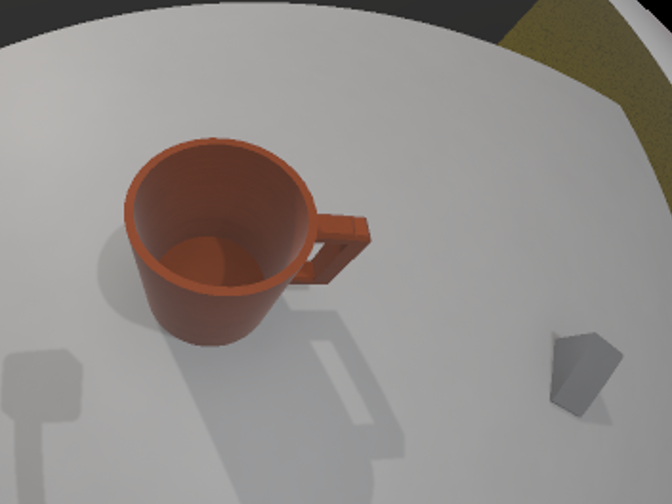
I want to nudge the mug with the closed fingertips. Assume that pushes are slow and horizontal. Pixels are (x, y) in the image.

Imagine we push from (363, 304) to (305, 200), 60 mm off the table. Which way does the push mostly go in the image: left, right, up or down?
up

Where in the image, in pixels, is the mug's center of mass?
(226, 260)

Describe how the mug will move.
It slides, and turns counterclockwise by about 30° (seen from above).
